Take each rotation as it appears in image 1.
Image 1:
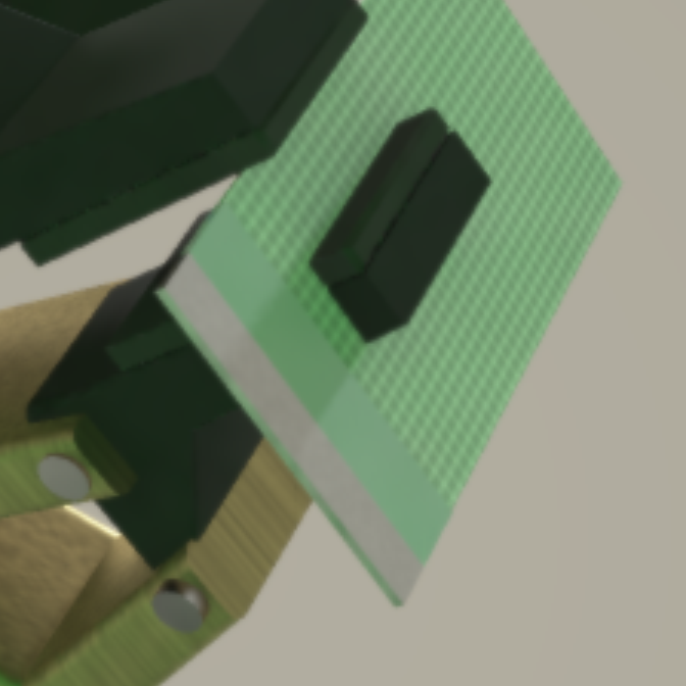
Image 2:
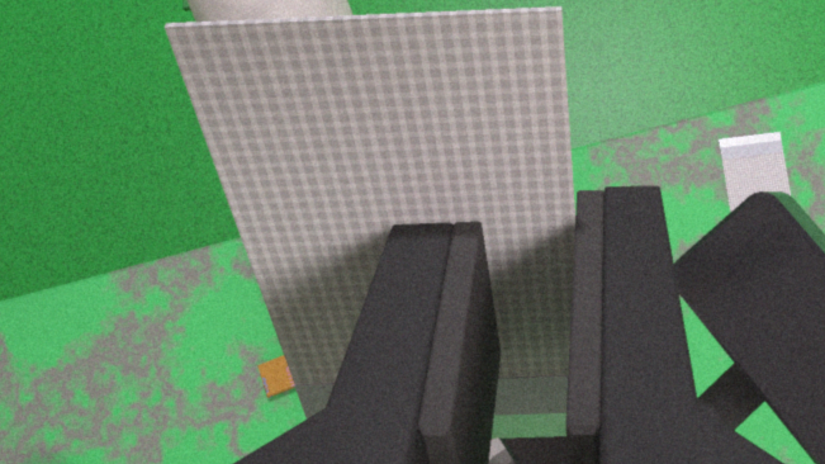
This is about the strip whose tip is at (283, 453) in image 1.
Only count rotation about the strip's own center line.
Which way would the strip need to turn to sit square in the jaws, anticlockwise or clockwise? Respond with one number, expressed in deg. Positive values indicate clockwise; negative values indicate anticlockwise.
-2.0

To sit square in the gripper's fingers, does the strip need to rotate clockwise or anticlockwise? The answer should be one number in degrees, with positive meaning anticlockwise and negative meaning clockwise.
2.0
